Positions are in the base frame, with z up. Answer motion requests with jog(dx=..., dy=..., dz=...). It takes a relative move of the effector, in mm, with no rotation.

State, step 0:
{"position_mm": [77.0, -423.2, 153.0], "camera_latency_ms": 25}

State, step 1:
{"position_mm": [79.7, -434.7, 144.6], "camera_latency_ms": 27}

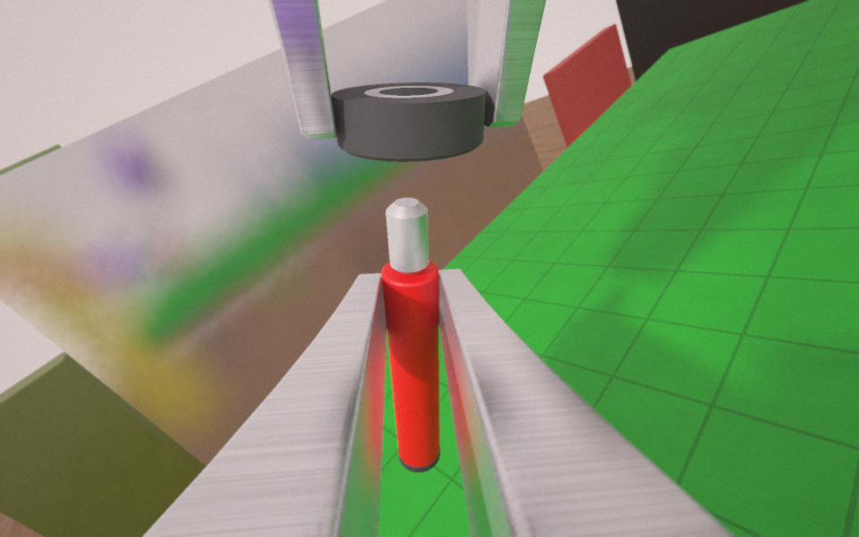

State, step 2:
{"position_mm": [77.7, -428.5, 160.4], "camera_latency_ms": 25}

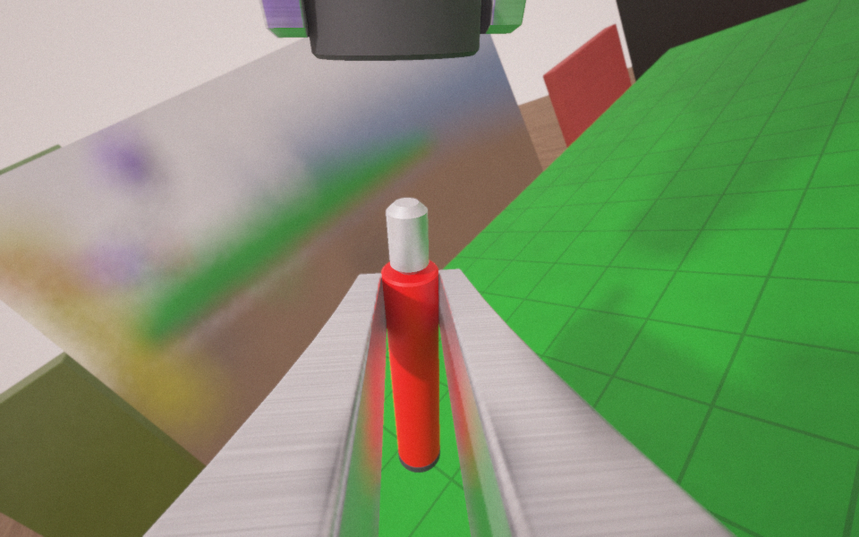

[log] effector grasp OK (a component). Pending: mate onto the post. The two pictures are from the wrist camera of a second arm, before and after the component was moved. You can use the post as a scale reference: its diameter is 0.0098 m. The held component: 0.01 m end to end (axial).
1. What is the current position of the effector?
[77.7, -428.5, 160.4]
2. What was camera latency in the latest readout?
25 ms
